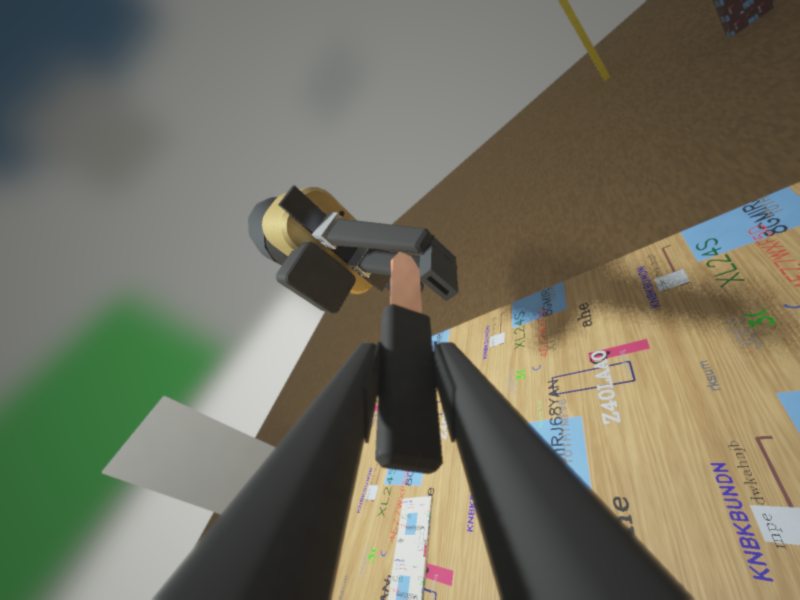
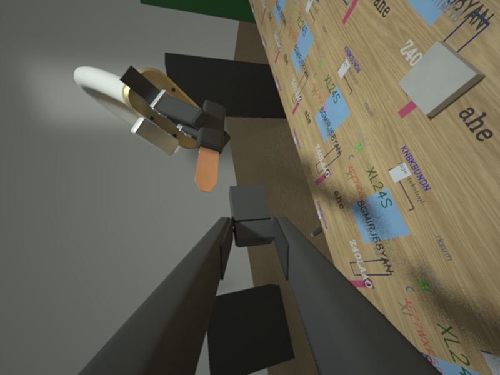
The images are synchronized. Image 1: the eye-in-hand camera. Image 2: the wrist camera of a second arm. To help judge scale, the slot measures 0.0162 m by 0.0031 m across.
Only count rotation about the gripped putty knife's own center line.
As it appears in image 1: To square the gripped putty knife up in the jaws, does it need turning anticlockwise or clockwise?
Anticlockwise

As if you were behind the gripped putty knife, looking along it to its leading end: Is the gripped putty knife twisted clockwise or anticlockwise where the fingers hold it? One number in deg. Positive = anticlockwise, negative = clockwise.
-28.2
